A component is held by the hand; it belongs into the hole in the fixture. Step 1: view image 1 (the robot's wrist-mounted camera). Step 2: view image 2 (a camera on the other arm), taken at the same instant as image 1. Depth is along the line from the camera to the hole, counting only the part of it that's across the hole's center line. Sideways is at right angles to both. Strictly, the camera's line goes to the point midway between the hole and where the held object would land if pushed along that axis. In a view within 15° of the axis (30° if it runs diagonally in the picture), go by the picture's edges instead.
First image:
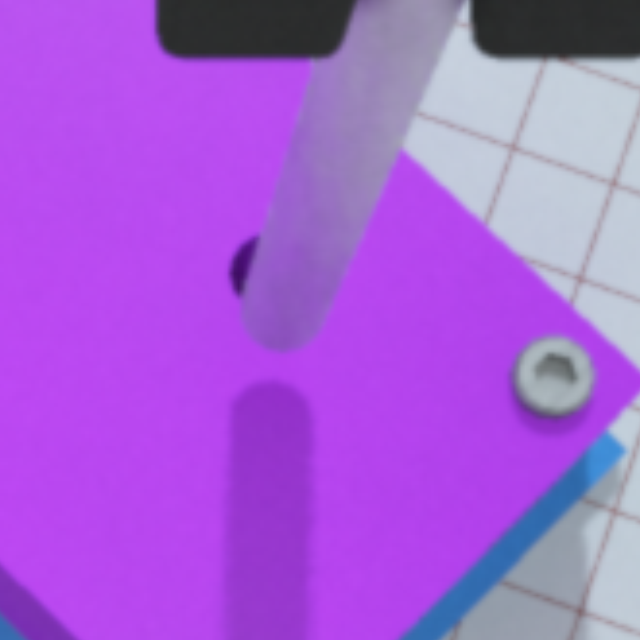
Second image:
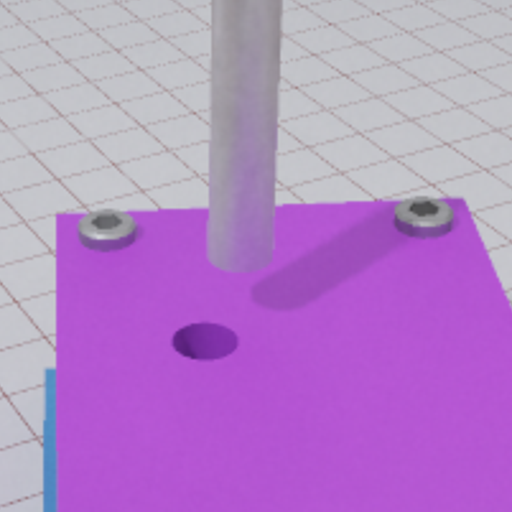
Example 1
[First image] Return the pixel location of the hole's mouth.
[272, 273]

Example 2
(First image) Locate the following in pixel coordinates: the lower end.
[282, 310]

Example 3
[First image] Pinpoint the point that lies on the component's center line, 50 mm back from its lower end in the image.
[376, 59]

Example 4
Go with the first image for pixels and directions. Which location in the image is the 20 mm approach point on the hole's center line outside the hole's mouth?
[302, 186]

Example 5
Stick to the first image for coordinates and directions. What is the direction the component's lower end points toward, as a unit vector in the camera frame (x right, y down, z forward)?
[0.00, 0.19, 0.98]

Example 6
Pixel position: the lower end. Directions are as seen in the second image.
[240, 255]

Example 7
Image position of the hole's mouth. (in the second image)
[205, 341]

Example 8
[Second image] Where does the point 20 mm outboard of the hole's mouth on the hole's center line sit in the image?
[204, 158]

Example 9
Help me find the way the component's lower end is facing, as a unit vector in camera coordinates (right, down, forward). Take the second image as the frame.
[0.03, 0.87, 0.50]

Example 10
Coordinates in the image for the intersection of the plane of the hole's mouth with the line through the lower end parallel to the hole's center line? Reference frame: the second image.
[239, 319]

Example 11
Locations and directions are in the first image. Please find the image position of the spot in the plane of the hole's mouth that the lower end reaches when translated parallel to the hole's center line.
[272, 338]

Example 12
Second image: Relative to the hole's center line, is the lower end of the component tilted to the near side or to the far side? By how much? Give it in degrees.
0°

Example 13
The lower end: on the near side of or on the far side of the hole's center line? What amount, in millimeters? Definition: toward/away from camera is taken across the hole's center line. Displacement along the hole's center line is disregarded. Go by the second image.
Far side, 4 mm

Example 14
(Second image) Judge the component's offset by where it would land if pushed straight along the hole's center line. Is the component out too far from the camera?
Yes
